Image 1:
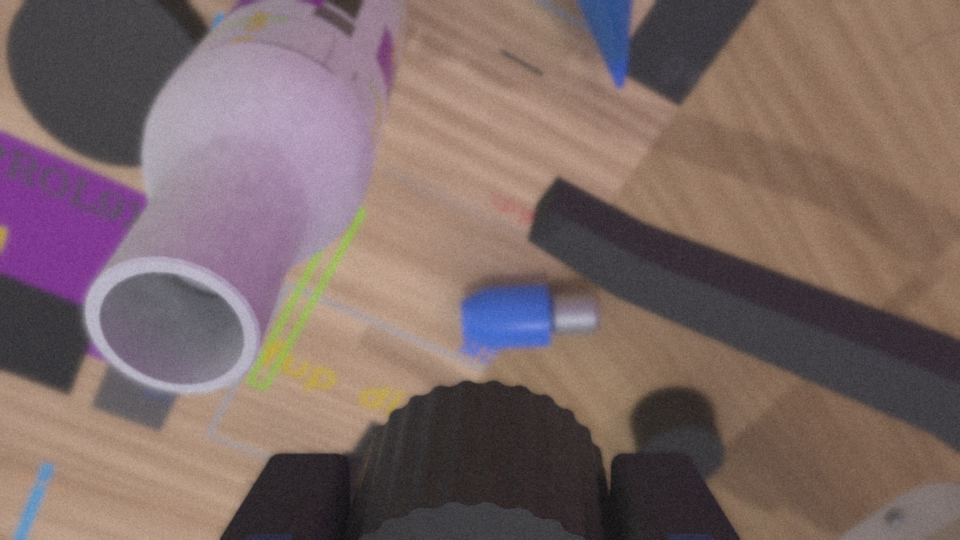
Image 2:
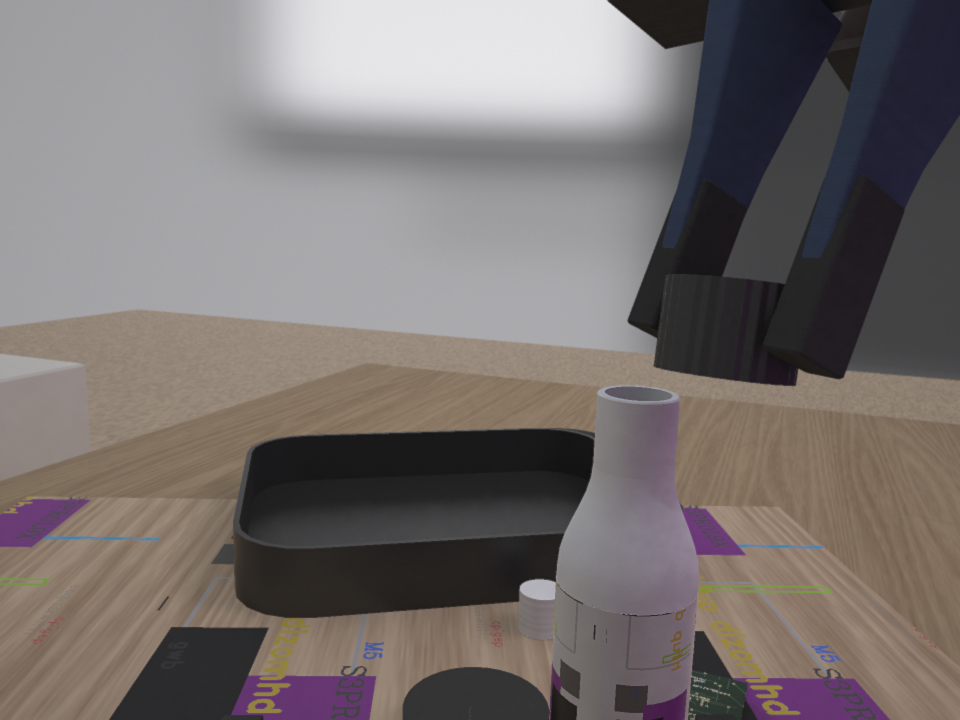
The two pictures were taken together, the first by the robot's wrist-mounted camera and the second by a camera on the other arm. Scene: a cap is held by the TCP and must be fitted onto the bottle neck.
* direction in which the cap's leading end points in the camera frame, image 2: [-0.12, 0.99, 0.07]
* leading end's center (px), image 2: [723, 375]
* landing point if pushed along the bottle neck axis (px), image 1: [483, 406]

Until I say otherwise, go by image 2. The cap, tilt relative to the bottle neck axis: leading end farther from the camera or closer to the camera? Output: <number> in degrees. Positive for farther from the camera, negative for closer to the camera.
-7

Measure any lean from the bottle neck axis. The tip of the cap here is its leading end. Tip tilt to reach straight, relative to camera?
7° away from the camera.
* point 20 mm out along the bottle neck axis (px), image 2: [643, 308]
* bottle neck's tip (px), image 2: [638, 393]
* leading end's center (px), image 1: [484, 481]

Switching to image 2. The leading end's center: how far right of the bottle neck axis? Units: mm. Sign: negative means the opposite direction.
16.9

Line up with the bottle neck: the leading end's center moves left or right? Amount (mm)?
left, 16.9 mm
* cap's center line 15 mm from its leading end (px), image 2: [734, 296]
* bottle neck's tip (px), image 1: [172, 331]
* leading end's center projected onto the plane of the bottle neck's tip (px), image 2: [718, 434]
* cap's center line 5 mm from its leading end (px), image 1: [482, 514]
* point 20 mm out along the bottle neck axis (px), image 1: [103, 466]

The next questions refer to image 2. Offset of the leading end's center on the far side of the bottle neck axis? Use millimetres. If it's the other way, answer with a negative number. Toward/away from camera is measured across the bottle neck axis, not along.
-32.2

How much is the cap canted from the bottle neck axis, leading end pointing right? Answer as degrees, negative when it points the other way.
-3

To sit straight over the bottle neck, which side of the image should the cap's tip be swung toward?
Right

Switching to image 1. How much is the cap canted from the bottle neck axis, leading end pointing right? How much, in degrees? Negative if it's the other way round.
4

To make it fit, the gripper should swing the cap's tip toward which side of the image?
Left
